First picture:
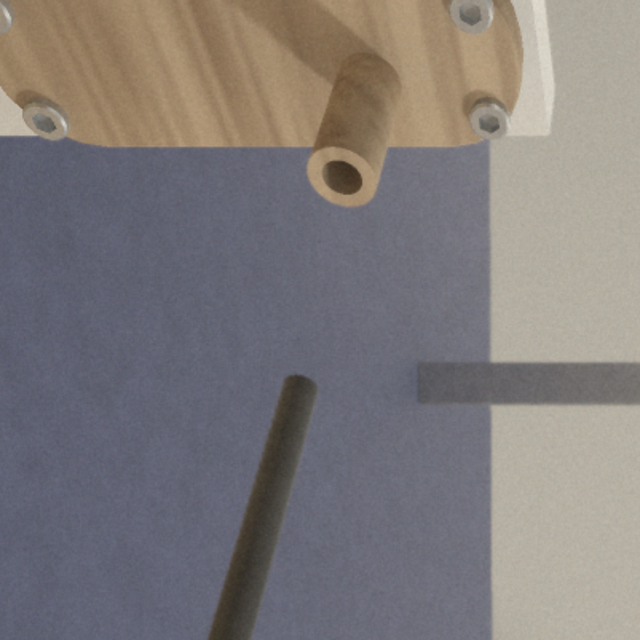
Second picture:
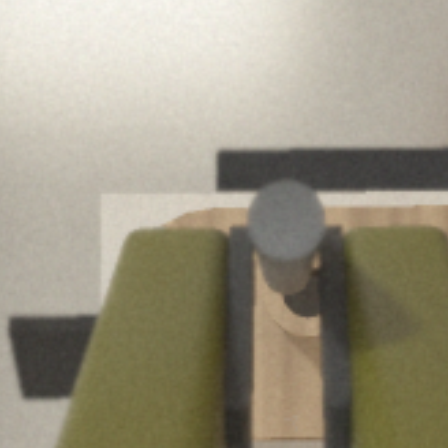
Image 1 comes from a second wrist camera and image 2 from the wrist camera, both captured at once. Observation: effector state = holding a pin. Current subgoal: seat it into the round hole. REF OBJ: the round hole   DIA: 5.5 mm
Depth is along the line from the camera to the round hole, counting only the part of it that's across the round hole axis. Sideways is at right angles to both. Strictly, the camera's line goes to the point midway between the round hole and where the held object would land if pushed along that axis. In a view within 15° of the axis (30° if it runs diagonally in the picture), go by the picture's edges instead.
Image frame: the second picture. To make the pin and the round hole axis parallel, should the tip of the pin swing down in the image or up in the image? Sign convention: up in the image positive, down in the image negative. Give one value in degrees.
0

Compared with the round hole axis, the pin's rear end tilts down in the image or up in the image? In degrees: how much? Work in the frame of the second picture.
0°

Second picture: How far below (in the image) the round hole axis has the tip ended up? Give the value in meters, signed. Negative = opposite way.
-0.0005
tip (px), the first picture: (300, 387)
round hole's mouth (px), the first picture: (342, 177)
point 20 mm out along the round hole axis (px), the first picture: (314, 272)
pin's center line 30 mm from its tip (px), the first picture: (242, 593)
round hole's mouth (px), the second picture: (308, 291)
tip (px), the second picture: (286, 271)
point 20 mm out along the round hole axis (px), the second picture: (310, 285)
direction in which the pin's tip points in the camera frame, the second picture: [0.01, 0.06, 1.00]
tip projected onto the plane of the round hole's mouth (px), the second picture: (286, 287)
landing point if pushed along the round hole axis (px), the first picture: (359, 180)
